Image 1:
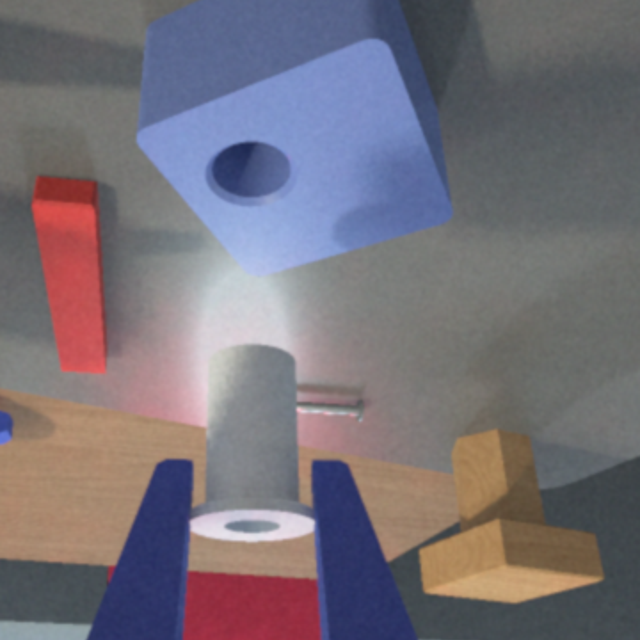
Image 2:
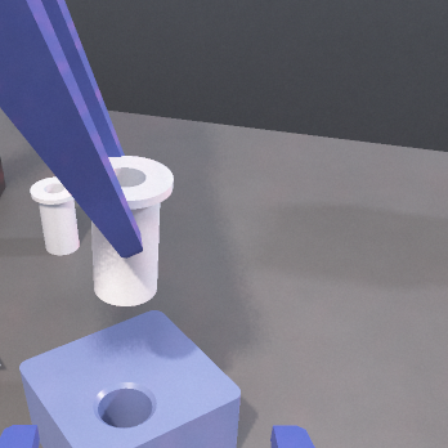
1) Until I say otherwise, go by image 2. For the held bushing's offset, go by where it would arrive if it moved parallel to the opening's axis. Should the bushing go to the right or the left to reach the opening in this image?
The left
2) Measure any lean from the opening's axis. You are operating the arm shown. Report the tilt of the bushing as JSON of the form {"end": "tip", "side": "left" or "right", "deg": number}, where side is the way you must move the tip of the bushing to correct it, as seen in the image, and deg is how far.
{"end": "tip", "side": "right", "deg": 3}
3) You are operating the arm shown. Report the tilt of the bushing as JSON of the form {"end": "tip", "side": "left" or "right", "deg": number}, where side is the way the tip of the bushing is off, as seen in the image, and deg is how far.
{"end": "tip", "side": "left", "deg": 3}
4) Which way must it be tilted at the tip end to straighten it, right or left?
right
